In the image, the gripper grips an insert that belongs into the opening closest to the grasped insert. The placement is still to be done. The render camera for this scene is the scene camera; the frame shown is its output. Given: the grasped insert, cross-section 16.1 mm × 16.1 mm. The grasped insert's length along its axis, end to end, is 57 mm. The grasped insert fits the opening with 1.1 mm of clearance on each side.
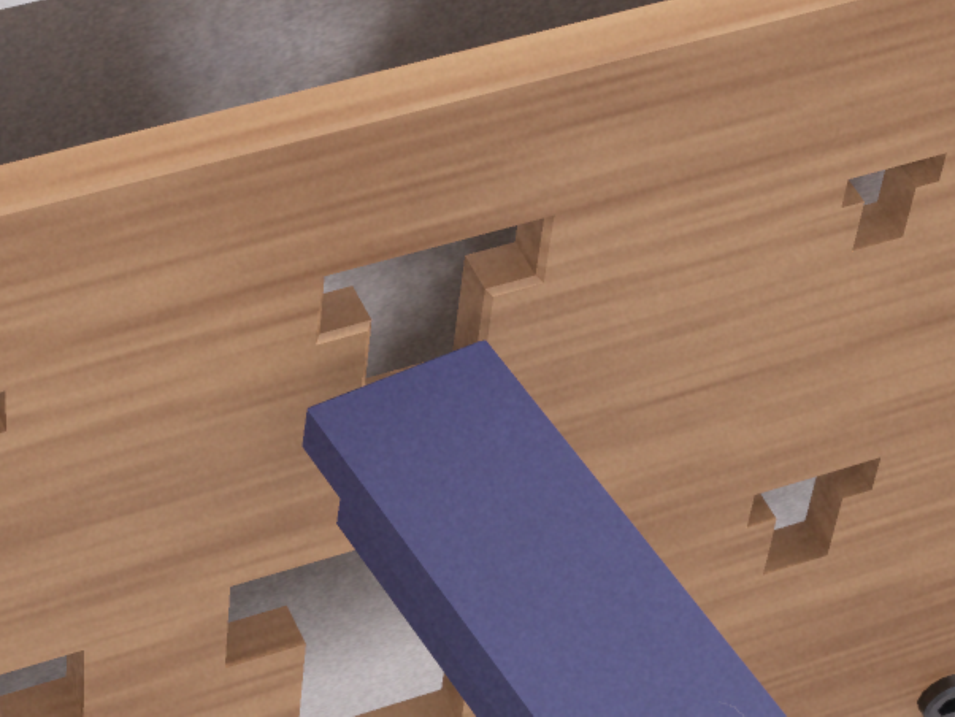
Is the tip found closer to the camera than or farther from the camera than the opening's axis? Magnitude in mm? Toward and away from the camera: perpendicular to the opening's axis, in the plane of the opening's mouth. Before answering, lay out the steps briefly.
Tip at (384, 439), opening at (428, 331)
Gap along the axis ≈ 3.9 mm
Pushed straight in, it lands at (364, 403)
Its miss has a component of 31.1 px farther from the camera
Scale that way ≈ 7.48 px/mm
Offset = 31.1 / 7.48 = 4.2 mm
Final answer: farther, 4.2 mm
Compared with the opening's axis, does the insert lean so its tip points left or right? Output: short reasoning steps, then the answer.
Tip at (384, 439)
20 mm back along its center line: (523, 624)
If it were straight, that would be at (491, 634)
The difference has a component of 33.2 px right
At about 13.47 px/mm, that's 33.2 / 13.47 = 2.5 mm
Its back end leans asin(2.5 / 20) = 7° that way, so its tip points left
Final answer: left
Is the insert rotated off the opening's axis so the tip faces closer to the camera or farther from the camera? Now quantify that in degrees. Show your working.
If it were straight, the insert would be seen about 55° from end-on
It's seen about 59° from end-on
Its back end leans 59 - 55 = 4° farther from the camera, so its tip points closer to the camera
Final answer: closer, 4°
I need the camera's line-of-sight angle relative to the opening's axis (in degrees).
54°
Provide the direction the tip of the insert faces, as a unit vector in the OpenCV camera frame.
[-0.50, -0.63, 0.59]
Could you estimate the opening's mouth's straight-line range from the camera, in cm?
25.8 cm
